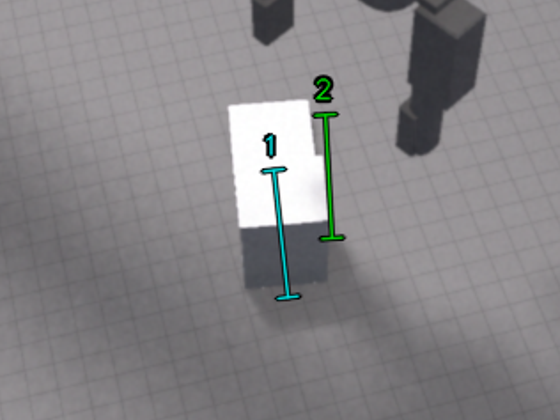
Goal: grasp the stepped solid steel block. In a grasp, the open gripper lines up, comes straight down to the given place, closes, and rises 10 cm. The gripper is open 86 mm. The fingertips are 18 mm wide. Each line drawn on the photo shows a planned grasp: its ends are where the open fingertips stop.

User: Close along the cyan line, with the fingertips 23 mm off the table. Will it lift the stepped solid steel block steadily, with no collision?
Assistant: Yes
